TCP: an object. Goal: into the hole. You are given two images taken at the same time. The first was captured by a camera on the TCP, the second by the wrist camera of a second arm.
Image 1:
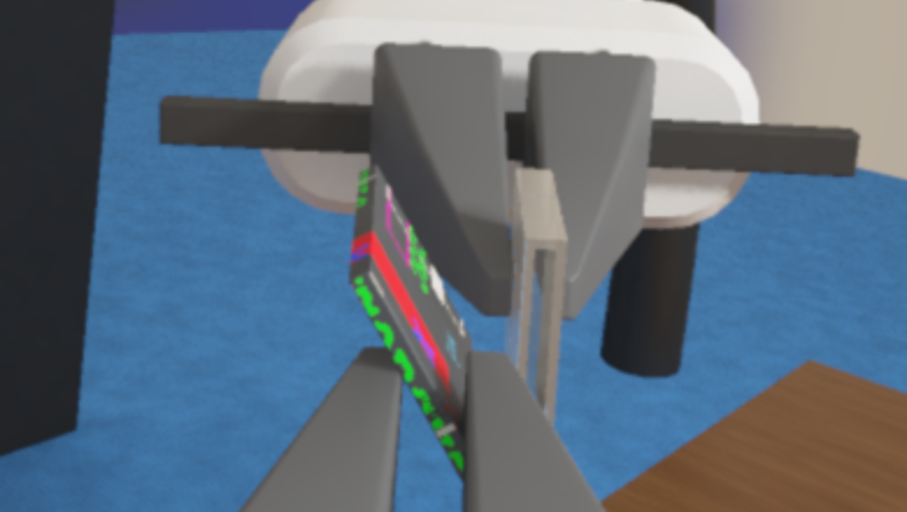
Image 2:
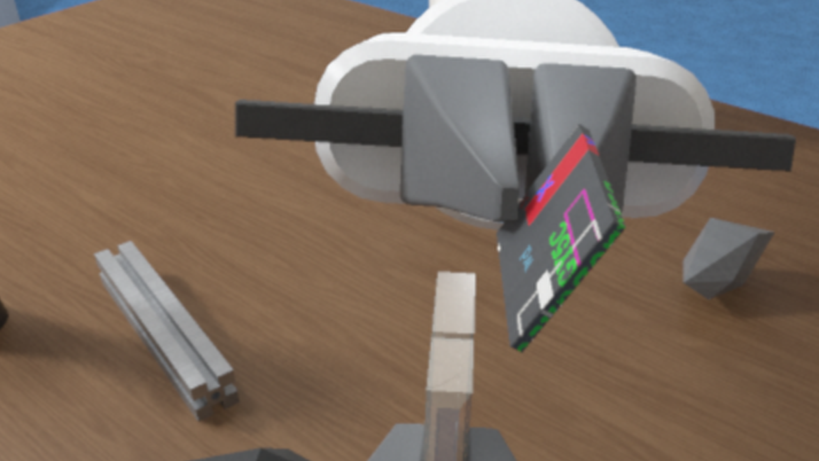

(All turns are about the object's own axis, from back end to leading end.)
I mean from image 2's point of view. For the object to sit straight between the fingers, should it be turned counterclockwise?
yes

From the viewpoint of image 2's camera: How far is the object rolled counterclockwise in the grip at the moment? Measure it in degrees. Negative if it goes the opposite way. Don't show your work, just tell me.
-29.7

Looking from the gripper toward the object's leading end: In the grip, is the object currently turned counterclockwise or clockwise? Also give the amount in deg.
29.7° counterclockwise

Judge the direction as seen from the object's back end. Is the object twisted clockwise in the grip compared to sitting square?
no

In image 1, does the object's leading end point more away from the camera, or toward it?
away
